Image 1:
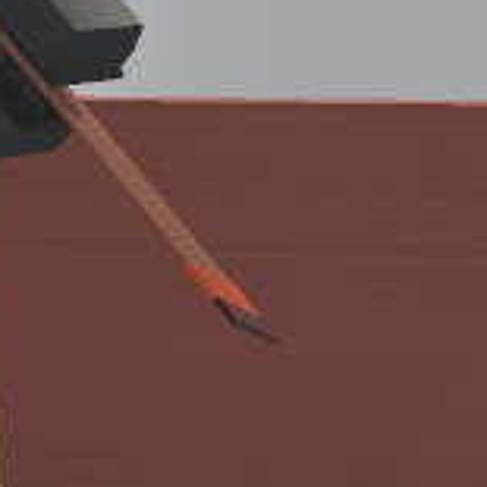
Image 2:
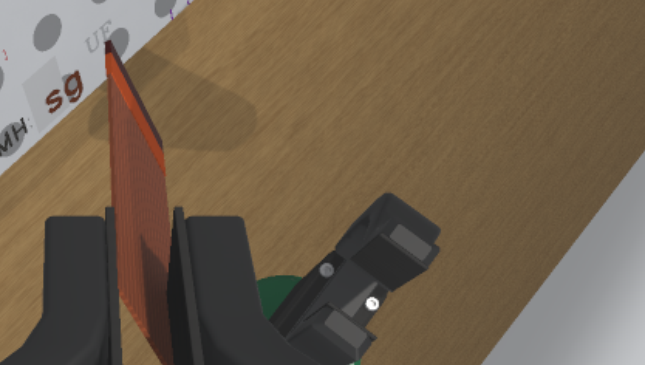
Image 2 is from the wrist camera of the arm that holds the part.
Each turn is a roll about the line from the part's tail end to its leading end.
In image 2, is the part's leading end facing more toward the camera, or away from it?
Away
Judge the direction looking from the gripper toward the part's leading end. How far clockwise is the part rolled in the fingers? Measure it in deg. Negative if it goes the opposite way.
-26
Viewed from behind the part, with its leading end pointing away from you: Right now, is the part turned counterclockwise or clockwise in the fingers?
Counterclockwise
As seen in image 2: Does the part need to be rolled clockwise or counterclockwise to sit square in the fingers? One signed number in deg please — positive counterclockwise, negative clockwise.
-26
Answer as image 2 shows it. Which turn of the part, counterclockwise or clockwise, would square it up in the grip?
Clockwise
